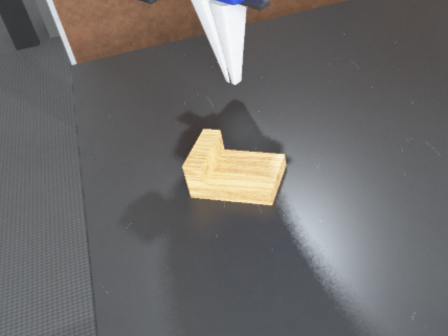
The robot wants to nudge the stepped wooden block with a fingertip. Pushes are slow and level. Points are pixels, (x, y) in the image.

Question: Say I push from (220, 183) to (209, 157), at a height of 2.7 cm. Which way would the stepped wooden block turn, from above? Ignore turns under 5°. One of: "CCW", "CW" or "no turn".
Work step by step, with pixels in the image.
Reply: In the image, it goes mostly up.
The center of mass is at (229, 170). Projected to the push's height, it's at (227, 159).
The push's line passes left of the center of mass.
Pushing up, left of the center of mass, turns it clockwise.
Answer: CW
